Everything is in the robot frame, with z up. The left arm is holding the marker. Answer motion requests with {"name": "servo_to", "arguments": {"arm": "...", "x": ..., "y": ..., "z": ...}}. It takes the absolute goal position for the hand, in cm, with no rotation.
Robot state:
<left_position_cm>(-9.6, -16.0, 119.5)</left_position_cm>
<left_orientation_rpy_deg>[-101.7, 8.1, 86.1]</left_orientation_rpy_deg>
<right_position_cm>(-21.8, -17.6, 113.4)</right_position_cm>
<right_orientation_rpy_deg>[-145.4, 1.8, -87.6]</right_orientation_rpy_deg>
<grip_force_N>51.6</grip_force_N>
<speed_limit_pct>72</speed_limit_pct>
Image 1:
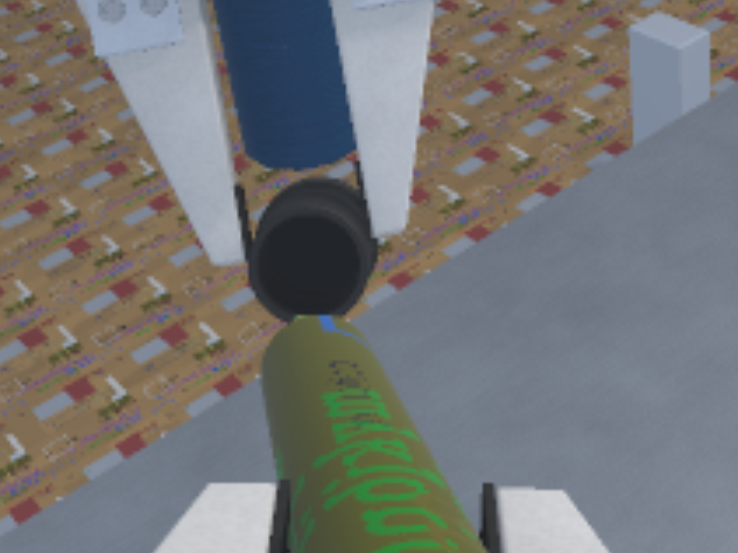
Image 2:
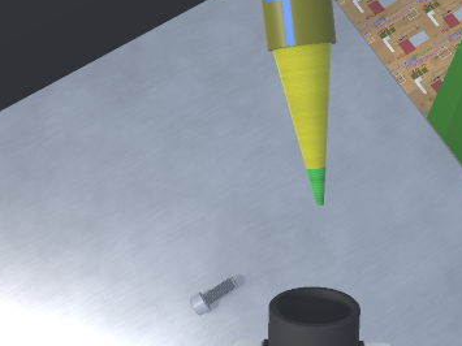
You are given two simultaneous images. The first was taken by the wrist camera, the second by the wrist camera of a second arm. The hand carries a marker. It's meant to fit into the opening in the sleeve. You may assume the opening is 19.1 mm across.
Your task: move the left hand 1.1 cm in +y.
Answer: {"name": "servo_to", "arguments": {"arm": "left", "x": -9.6, "y": -14.9, "z": 119.5}}
